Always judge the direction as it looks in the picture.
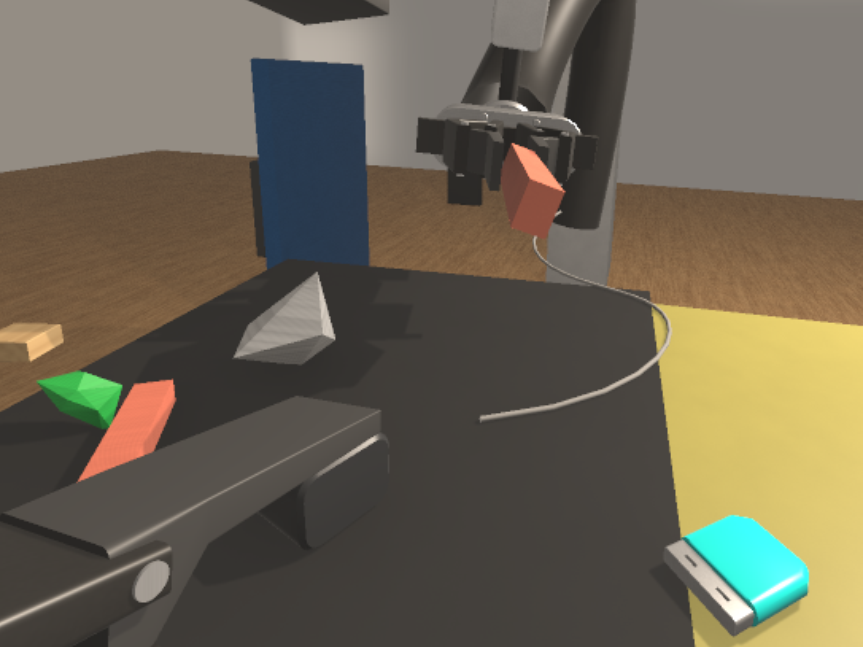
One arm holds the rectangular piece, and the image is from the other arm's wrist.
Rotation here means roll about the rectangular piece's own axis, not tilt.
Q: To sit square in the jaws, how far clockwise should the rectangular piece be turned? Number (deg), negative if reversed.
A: -15
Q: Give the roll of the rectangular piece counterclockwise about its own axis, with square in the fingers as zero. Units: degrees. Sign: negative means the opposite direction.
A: -15
